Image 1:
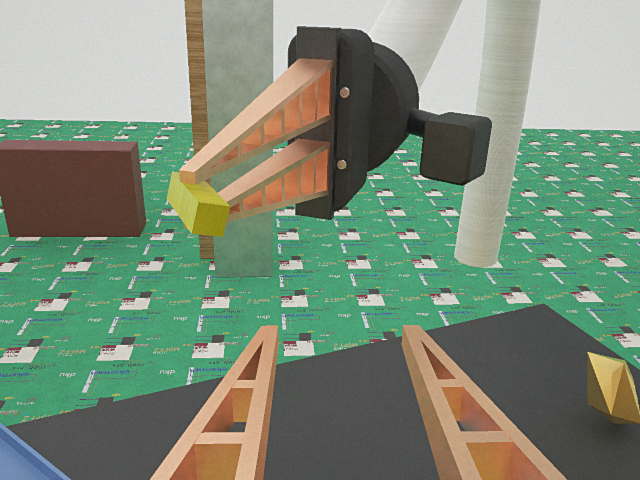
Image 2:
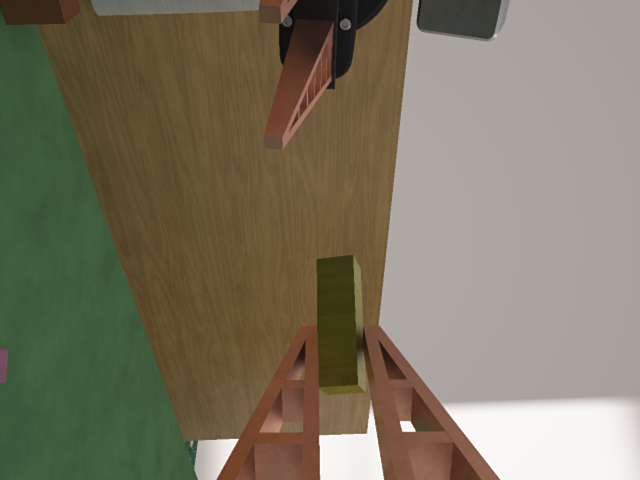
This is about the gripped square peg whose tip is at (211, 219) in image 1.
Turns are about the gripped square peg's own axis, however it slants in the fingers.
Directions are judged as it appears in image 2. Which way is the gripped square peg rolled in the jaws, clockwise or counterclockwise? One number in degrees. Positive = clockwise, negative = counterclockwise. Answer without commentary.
-16
